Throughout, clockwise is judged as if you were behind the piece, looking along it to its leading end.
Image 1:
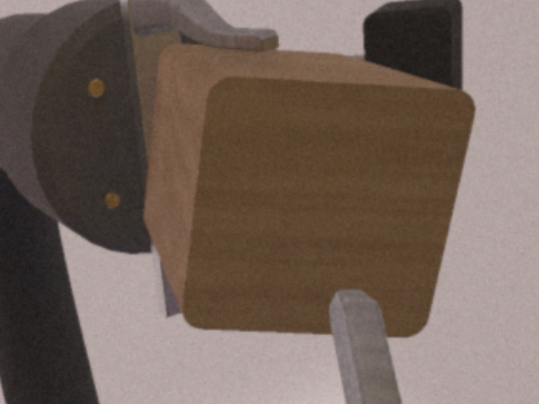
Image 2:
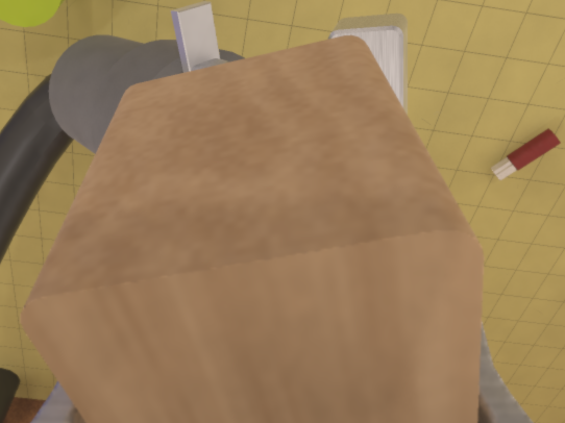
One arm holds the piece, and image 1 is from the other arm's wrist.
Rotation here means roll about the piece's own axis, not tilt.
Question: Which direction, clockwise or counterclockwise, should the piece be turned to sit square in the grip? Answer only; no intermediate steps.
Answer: clockwise
